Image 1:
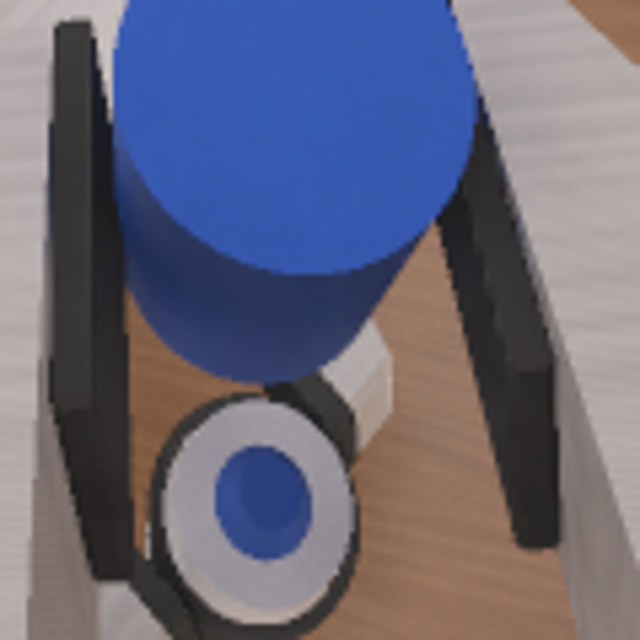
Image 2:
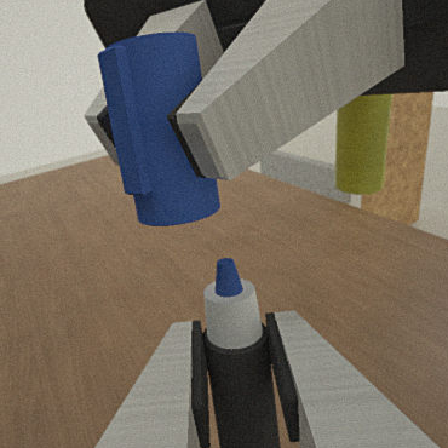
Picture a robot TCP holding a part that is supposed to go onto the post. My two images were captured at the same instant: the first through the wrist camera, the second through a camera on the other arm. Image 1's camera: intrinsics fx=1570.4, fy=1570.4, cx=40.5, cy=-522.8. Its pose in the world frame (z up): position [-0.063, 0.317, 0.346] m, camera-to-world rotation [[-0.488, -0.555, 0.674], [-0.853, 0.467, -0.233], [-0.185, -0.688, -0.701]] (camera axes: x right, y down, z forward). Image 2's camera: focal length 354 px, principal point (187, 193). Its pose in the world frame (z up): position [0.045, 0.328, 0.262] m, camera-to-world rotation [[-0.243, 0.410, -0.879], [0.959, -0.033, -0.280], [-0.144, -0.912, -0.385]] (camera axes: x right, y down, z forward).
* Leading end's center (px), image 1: (249, 232)
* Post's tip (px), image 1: (270, 492)
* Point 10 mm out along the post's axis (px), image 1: (279, 480)
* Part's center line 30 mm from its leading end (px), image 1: (282, 112)
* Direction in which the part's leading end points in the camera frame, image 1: [0.04, 0.61, 0.79]
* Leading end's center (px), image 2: (179, 213)
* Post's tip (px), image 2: (225, 261)
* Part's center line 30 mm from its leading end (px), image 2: (156, 77)
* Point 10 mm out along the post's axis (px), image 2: (220, 226)
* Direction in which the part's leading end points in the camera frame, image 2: [0.16, 0.97, 0.21]
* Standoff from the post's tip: 1.80 cm
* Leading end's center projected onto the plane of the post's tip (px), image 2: (190, 284)
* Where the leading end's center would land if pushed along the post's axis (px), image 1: (237, 281)

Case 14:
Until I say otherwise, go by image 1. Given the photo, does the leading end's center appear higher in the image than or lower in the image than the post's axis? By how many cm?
Higher, 1.44 cm

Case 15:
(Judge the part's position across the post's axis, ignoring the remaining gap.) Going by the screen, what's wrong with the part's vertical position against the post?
It's high

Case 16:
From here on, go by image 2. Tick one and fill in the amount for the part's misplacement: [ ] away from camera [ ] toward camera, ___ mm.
Toward camera, 10.9 mm
